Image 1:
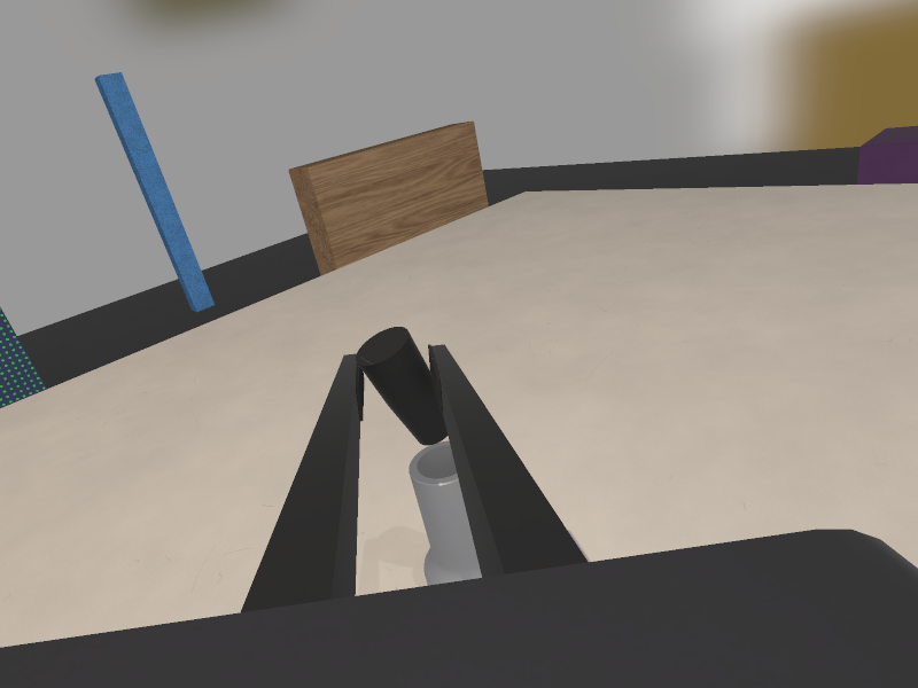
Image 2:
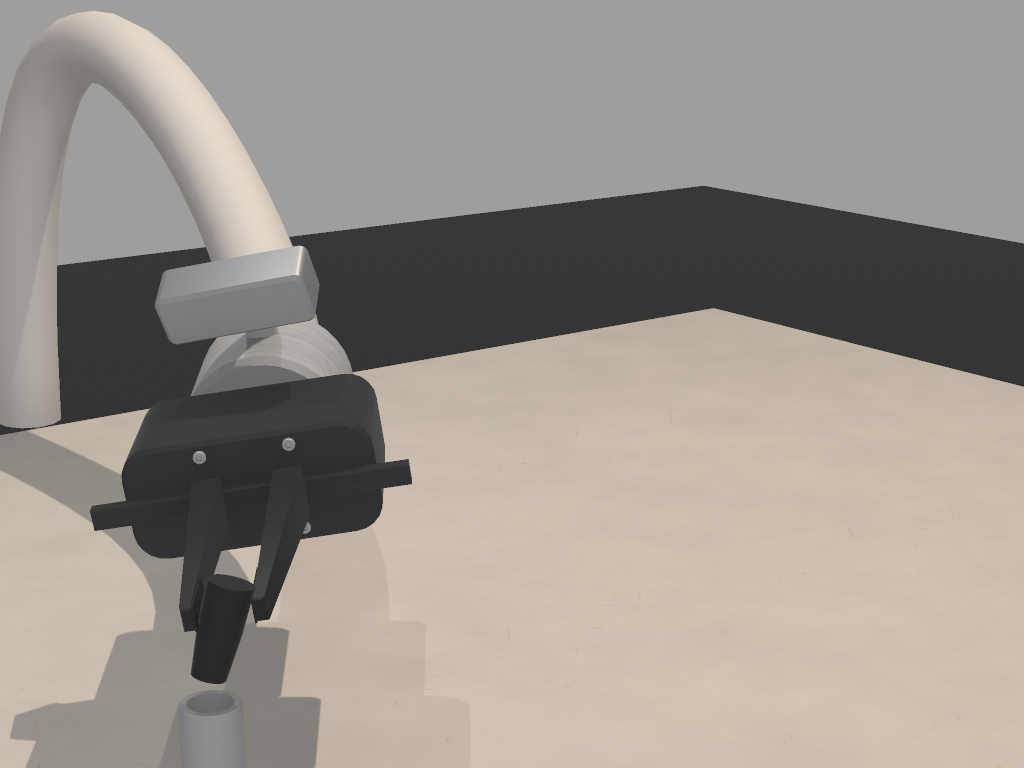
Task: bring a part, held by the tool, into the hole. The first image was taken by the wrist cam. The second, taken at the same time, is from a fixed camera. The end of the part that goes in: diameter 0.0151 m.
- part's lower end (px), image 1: [435, 429]
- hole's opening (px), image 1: [442, 461]
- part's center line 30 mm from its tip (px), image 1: [387, 353]
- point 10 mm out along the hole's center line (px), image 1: [435, 433]
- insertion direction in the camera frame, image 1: [0.20, 0.89, 0.40]
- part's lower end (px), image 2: [208, 676]
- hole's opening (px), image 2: [210, 702]
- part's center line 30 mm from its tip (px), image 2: [229, 591]
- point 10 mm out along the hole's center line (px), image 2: [209, 674]
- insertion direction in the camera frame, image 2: [0.00, 0.97, 0.26]
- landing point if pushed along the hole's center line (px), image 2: [209, 705]
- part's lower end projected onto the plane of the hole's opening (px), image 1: [442, 457]
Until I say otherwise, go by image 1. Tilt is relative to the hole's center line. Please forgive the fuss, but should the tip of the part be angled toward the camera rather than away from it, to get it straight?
Yes
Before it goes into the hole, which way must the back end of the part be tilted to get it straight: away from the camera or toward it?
The back end must be tilted 6° away from the camera.
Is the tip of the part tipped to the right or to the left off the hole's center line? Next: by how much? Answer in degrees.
right, 14°
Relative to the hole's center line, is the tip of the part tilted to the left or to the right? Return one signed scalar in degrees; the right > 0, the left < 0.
14
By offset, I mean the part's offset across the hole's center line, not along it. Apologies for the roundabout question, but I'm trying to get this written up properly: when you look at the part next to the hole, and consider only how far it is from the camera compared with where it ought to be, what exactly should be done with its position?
Move it closer to the camera
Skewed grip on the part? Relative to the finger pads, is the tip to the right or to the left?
right
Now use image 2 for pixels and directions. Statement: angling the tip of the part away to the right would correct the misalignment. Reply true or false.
true
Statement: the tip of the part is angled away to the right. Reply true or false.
false
